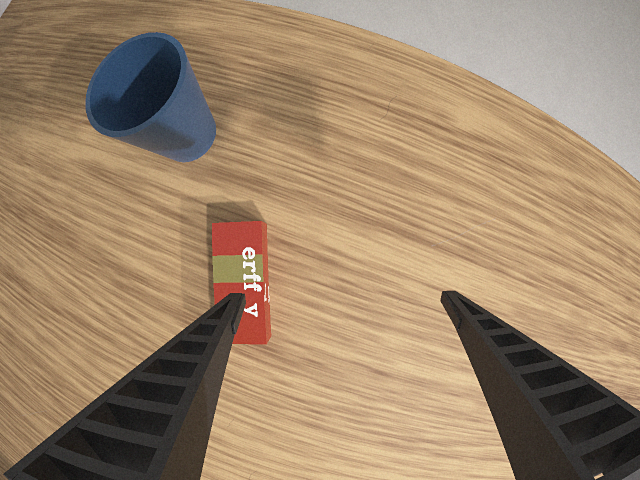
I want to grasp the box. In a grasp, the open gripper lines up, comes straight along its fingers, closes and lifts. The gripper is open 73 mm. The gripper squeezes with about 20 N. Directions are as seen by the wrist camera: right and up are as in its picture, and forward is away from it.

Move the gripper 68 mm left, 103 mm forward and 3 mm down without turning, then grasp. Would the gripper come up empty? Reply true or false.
false

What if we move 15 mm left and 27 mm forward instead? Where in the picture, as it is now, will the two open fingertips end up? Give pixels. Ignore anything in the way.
(227, 287) and (389, 287)

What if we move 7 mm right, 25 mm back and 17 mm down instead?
(253, 369) and (483, 359)

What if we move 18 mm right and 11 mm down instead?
(295, 328) and (481, 320)

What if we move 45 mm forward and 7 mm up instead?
(265, 269) and (410, 268)
